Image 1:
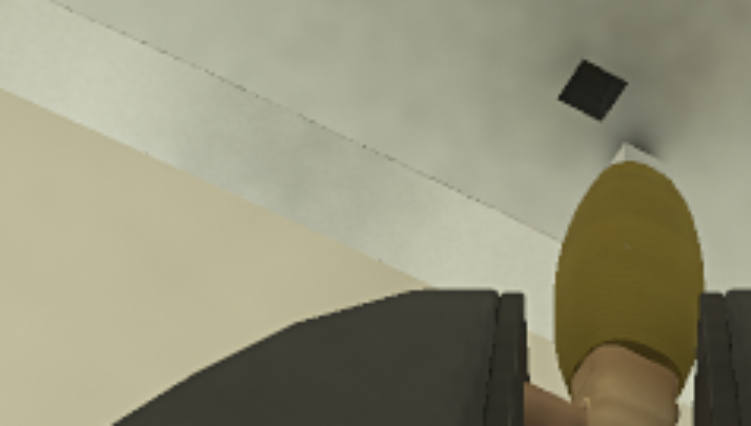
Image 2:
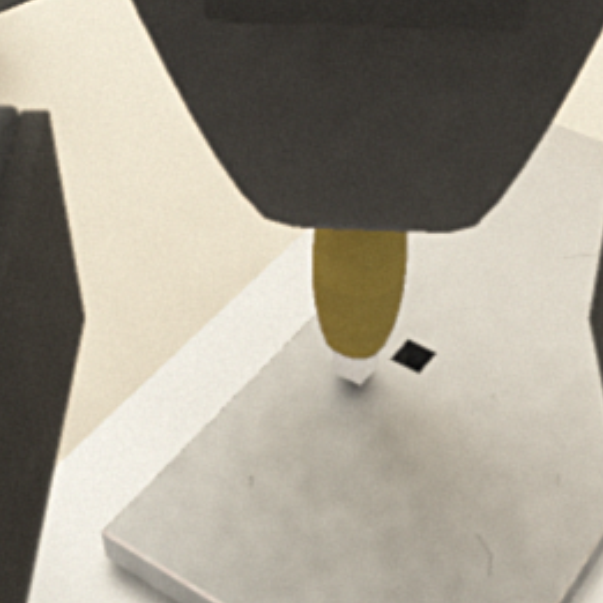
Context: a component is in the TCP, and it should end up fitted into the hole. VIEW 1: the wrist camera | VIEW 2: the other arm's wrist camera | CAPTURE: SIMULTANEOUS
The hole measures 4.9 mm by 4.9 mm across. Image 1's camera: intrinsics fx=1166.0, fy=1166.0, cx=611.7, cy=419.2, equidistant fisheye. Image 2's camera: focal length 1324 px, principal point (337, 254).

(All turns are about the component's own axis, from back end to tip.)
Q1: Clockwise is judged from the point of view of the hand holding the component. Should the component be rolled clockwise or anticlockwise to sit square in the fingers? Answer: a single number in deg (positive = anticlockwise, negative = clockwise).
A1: 30

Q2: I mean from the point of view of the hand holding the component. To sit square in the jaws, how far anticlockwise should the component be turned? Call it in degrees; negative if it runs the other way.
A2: 30
